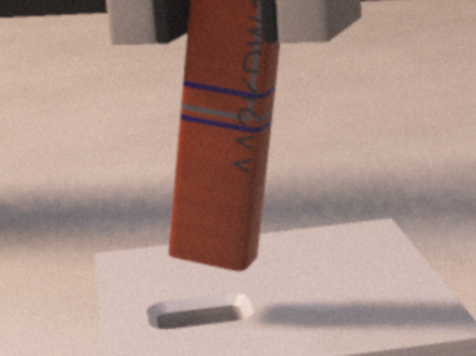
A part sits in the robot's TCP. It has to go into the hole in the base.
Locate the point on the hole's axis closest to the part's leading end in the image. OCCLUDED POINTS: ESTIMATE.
(194, 251)
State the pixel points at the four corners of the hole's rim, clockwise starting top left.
(155, 305), (237, 295), (245, 316), (159, 326)
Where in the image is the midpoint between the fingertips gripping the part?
(238, 30)
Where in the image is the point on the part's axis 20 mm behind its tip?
(223, 146)
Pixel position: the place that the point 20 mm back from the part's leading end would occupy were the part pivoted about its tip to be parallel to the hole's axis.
(203, 144)
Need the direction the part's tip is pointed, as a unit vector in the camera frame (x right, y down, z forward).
[-0.10, 0.96, 0.27]
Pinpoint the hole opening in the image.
(199, 310)
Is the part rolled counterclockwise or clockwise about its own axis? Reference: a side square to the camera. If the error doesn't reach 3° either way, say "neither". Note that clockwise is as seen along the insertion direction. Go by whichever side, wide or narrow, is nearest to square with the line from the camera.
Clockwise
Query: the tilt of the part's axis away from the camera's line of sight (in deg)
68.5°
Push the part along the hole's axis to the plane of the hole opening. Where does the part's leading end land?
(218, 315)
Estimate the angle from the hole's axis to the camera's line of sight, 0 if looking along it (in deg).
68.2°
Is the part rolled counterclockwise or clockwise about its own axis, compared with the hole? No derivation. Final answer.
Clockwise
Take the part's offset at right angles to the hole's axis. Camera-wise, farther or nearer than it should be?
Nearer
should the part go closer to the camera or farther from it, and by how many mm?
farther from the camera, 2.9 mm
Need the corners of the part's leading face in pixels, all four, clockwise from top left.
(164, 256), (184, 239), (260, 255), (243, 273)
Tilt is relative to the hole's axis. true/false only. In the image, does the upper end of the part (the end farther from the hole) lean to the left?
false
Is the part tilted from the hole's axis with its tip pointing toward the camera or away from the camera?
Away
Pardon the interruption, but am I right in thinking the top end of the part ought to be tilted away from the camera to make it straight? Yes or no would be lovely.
Yes
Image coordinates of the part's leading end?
(212, 255)
